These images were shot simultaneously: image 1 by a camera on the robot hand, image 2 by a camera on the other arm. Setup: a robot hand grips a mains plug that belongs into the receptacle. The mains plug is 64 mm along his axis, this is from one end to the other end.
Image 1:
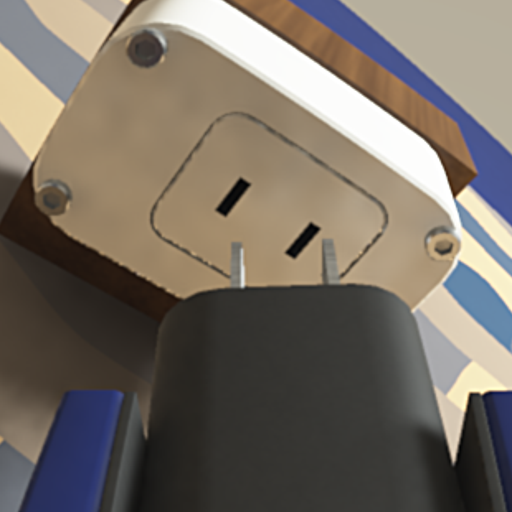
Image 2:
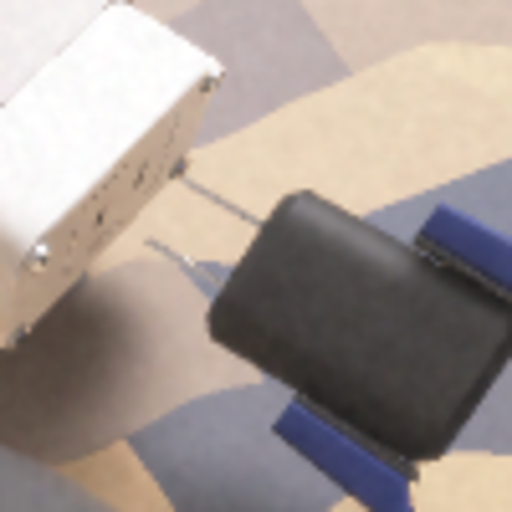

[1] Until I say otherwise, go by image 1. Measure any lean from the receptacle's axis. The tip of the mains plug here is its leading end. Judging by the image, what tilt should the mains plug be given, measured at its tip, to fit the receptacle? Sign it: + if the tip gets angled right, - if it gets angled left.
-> 4°
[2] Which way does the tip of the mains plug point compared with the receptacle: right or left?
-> Left
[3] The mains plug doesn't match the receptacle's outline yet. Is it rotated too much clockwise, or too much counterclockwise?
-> It's rotated too much counterclockwise.
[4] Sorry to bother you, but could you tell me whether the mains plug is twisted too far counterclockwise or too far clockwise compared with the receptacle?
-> Counterclockwise
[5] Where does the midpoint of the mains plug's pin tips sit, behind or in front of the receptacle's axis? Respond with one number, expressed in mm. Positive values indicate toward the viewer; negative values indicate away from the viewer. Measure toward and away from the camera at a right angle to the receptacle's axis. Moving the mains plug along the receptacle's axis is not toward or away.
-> -1.6
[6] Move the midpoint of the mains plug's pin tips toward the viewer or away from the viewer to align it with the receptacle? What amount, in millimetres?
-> Toward, 1.6 mm
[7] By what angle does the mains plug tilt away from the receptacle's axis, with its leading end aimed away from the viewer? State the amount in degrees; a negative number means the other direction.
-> -2
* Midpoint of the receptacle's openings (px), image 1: (268, 219)
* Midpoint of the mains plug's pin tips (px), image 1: (282, 257)
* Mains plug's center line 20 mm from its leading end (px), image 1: (288, 347)
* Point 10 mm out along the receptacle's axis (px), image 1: (265, 253)
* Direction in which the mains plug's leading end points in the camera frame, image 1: [-0.09, -0.70, 0.70]
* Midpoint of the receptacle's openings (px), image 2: (120, 195)
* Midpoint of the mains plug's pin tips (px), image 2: (165, 210)
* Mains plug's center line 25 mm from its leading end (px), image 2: (284, 280)
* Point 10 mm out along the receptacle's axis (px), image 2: (164, 225)
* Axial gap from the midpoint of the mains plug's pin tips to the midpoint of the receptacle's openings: 8.1 mm
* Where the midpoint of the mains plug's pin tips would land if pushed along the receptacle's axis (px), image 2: (130, 186)
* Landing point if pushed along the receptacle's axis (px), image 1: (284, 229)
